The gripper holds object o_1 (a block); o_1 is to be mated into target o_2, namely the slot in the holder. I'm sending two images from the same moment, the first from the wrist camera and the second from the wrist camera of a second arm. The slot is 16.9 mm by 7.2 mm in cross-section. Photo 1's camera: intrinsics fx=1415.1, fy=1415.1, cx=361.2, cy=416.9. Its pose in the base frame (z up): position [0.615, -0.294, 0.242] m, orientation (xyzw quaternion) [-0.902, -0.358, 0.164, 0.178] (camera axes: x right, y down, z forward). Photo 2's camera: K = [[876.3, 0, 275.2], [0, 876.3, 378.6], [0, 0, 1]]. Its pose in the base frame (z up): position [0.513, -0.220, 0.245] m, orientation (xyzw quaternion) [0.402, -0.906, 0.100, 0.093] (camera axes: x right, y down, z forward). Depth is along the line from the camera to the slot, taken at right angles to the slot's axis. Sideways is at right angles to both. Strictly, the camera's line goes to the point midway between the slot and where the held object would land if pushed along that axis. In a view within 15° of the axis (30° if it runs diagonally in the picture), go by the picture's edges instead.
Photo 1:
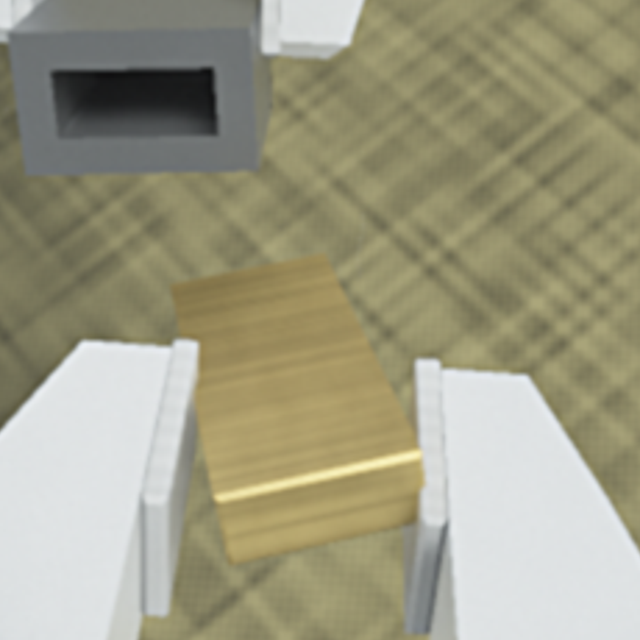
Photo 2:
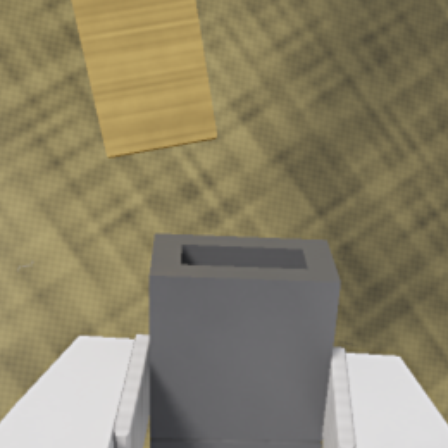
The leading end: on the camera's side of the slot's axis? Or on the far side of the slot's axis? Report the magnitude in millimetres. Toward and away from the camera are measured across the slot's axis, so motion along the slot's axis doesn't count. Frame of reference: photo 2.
17.5 mm to the far side
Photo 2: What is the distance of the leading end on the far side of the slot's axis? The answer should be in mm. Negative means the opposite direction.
17.5
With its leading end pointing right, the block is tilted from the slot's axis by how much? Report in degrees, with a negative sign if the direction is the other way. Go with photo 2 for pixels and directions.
11
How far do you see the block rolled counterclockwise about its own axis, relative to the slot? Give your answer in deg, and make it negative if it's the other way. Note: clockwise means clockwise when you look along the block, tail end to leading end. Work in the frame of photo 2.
7
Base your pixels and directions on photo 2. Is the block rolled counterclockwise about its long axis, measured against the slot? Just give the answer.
Yes
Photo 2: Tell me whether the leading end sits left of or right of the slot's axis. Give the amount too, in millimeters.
12.0 mm left
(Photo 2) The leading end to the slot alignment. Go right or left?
Right
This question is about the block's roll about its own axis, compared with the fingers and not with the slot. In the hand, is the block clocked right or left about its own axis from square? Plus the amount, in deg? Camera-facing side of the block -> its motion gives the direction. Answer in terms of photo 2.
13° right
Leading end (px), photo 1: (252, 295)
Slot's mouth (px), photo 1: (135, 103)
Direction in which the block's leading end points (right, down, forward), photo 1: [-0.19, -0.45, 0.87]
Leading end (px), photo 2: (161, 143)
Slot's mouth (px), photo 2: (243, 256)
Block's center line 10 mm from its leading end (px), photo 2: (147, 73)
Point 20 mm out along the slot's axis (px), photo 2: (251, 106)
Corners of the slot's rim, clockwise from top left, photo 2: (181, 244), (302, 249), (307, 269), (180, 264)
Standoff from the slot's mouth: 10.0 mm
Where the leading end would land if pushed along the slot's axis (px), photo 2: (161, 209)
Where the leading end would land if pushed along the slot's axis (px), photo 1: (258, 260)
